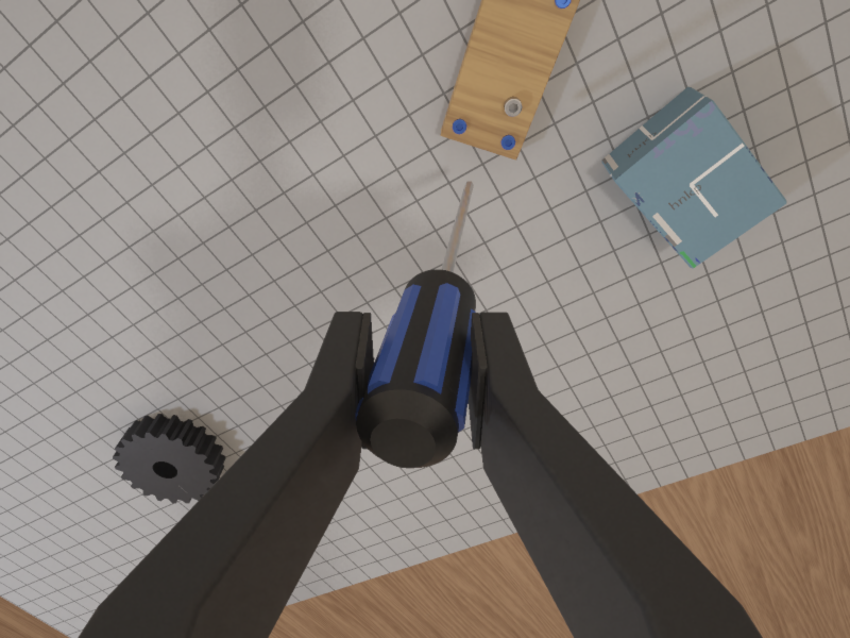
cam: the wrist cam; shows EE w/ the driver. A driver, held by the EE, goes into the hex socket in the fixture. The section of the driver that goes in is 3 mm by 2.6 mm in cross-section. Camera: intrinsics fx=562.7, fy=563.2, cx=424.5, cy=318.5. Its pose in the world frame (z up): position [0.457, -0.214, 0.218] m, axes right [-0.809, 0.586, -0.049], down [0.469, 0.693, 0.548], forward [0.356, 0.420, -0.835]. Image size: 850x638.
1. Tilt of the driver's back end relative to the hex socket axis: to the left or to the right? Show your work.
Tip at (469, 184)
50 mm back along its center line: (454, 243)
If it were straight, that would be at (472, 250)
The difference has a component of 16.4 px to the left
At about 3.78 px/mm, that's 16.4 / 3.78 = 4.3 mm
Its back end leans asin(4.3 / 50) = 5° that way, so its tip points to the right
Answer: Left

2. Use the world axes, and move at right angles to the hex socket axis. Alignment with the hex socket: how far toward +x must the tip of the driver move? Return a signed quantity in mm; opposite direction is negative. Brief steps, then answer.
Move to the right ≈ 19.0 mm, along [-0.92, 0.39, 0.00]
Move away from the viewer ≈ -16.9 mm, along [0.39, 0.92, 0.00]
x: 19.0 × -0.92 + -16.9 × 0.39 = -24.1 mm
Answer: -24.1

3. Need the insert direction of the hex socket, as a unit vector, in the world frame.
[0.00, 0.00, -1.00]

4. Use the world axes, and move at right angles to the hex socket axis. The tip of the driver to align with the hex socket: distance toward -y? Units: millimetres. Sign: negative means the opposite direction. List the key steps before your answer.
Move to the right ≈ 19.0 mm, along [-0.92, 0.39, 0.00]
Move away from the viewer ≈ -16.9 mm, along [0.39, 0.92, 0.00]
y: 19.0 × 0.39 + -16.9 × 0.92 = -8.1 mm
Answer: 8.1

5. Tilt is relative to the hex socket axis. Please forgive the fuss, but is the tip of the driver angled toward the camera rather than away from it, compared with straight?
No

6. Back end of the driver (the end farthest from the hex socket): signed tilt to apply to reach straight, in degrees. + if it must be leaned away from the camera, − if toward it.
3°

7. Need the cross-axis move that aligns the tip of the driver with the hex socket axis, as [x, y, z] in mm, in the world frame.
[-24.1, -8.3, 0.0]

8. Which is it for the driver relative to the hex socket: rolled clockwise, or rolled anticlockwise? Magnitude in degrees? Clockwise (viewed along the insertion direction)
Hard to tell from this view: somewhere between 8° anticlockwise and 37° anticlockwise. I'd look again from closer, or from another side.

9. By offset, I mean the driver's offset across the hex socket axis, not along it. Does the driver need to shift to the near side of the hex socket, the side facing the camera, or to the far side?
near

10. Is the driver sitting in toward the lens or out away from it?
out

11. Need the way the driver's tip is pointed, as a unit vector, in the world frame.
[-0.06, 0.09, -0.99]
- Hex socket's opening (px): (513, 108)
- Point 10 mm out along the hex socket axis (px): (515, 115)
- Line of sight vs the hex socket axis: 14°
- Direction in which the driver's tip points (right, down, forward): [0.15, -0.51, 0.85]
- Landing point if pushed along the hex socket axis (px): (468, 166)
